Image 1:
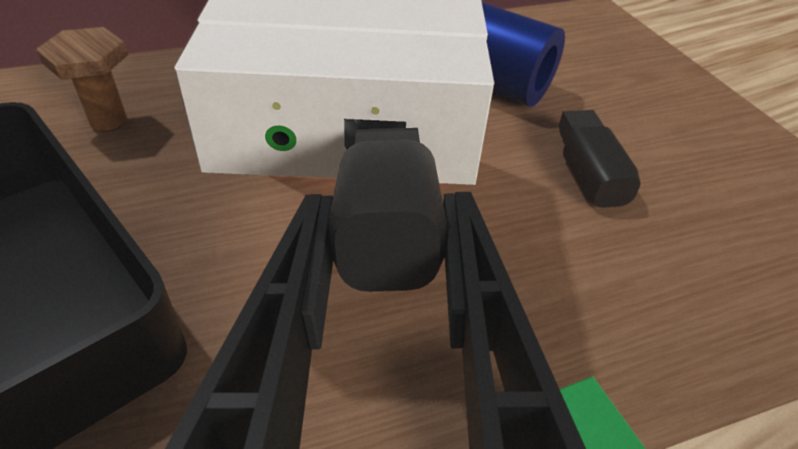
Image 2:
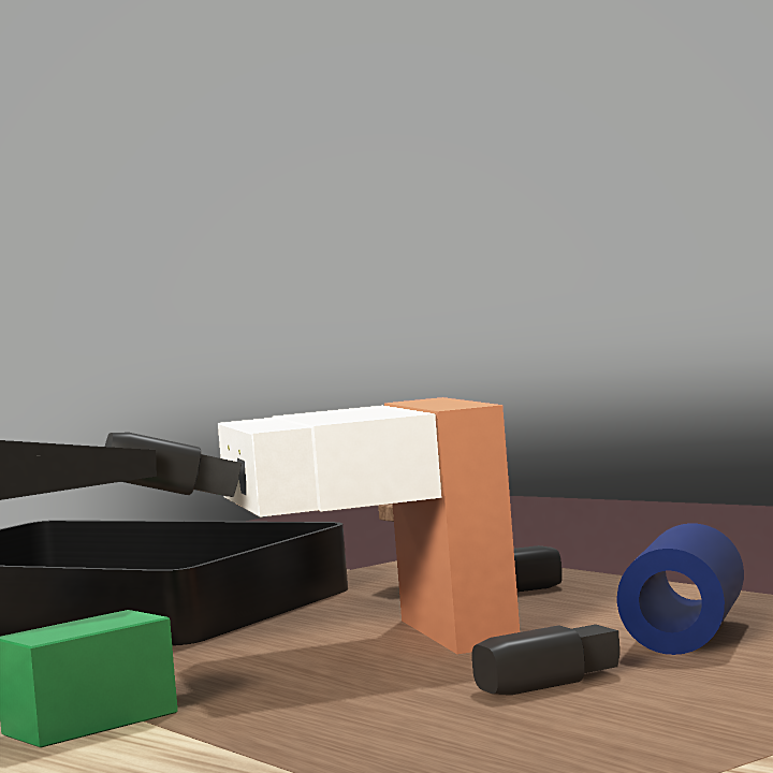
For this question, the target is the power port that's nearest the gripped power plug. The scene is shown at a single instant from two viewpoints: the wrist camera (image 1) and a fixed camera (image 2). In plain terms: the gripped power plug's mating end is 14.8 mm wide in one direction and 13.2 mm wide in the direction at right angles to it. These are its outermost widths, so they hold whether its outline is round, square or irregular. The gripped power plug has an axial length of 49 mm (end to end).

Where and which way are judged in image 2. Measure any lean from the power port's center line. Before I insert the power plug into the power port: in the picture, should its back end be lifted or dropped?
Dropped
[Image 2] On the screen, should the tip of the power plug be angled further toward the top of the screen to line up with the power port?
Yes
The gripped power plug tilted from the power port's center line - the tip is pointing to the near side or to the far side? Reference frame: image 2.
Far side
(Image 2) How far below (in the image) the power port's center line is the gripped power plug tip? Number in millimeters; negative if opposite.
1
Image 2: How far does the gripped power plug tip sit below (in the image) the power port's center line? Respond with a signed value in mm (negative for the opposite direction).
1
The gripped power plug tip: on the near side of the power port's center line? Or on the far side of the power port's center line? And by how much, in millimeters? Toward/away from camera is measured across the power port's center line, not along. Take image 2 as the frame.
Near side, 3 mm
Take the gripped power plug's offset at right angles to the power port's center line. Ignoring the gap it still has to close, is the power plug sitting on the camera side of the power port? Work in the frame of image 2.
Yes
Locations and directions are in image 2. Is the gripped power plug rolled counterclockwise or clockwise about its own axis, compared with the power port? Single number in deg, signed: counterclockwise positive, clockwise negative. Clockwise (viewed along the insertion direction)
4
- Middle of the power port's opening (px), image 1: (374, 142)
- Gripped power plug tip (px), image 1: (388, 154)
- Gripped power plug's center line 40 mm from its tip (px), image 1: (388, 228)
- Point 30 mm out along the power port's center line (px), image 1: (368, 227)
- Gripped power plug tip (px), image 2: (234, 479)
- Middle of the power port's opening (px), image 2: (242, 476)
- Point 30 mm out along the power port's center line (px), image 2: (163, 485)
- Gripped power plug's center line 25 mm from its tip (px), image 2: (170, 466)
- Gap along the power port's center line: 4 mm
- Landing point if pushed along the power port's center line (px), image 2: (244, 478)
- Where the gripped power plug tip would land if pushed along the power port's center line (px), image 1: (388, 144)
